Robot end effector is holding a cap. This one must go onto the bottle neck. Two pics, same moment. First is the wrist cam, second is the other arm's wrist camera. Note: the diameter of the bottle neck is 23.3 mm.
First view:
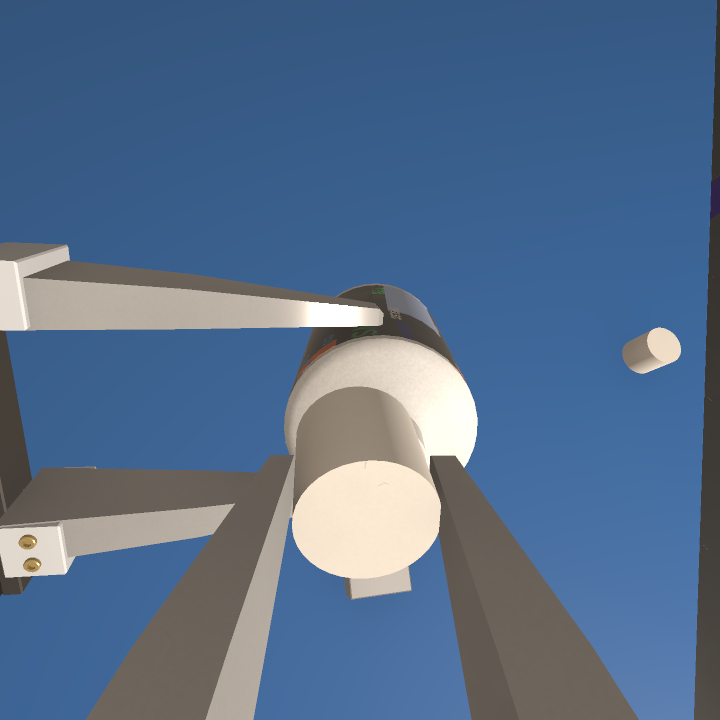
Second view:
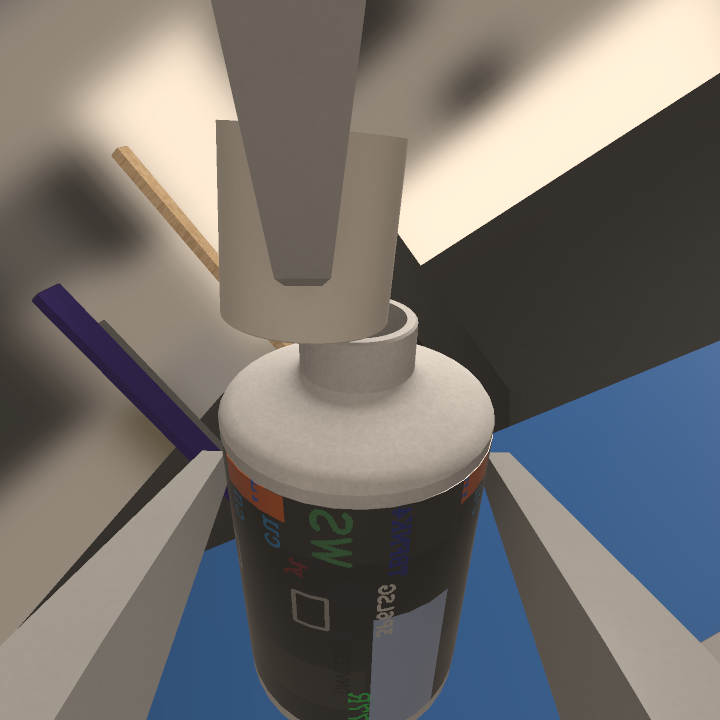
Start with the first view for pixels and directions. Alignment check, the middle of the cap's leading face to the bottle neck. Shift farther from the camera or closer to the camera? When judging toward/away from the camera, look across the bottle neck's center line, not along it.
Farther
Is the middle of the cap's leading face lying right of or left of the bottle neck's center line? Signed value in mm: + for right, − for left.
-6.8
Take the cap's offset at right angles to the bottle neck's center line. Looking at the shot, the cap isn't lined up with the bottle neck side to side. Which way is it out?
Left
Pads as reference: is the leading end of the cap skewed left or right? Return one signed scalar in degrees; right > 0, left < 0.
-5
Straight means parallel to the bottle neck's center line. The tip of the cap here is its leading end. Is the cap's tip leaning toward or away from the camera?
It's leaning toward the camera.
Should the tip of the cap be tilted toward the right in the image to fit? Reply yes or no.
yes
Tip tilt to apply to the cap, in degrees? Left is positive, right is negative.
-5°
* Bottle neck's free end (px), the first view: [383, 465]
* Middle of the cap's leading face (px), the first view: [355, 438]
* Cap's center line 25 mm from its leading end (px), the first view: [365, 506]
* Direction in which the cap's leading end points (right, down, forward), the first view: [-0.09, -0.41, 0.91]
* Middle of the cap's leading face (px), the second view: [305, 314]
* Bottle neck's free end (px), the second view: [358, 316]
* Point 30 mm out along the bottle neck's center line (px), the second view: [360, 148]
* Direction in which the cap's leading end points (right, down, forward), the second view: [-0.09, 0.92, 0.39]
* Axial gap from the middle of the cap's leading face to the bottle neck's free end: 3.7 mm
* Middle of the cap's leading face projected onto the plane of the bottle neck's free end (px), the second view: [306, 333]
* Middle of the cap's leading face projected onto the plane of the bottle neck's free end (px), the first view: [355, 431]
